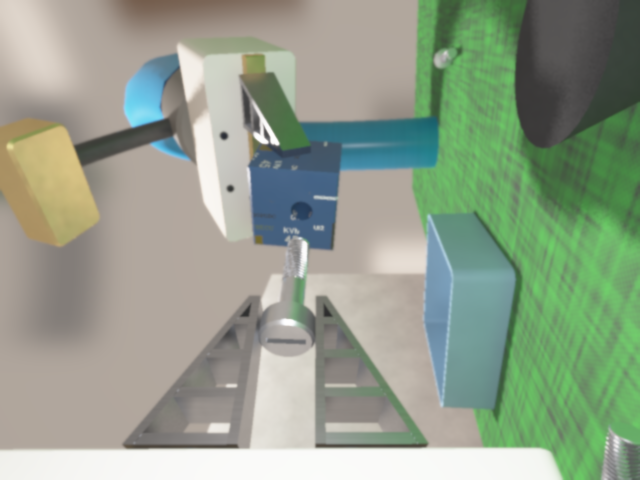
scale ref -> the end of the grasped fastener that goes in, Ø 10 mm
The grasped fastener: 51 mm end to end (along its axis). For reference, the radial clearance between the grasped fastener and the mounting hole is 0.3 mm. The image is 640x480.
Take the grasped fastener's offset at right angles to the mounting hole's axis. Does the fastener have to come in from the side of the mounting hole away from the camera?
Yes

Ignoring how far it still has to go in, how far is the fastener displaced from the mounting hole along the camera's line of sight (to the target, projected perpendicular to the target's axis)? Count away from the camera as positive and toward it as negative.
+4.5 mm

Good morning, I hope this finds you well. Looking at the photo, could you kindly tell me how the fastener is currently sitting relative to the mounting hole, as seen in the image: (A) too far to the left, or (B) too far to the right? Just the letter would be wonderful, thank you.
B

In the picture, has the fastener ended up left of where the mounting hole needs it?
No

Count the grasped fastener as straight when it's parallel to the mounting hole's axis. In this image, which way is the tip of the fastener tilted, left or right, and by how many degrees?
Left, 3 degrees

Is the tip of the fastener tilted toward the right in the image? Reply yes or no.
no
